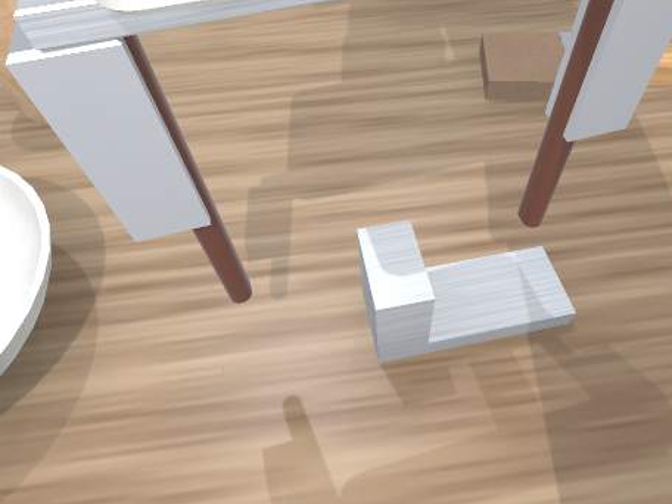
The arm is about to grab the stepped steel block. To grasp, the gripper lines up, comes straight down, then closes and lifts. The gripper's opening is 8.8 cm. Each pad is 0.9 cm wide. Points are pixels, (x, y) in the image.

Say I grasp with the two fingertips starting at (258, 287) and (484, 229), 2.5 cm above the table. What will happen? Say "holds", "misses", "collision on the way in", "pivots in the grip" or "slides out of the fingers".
holds
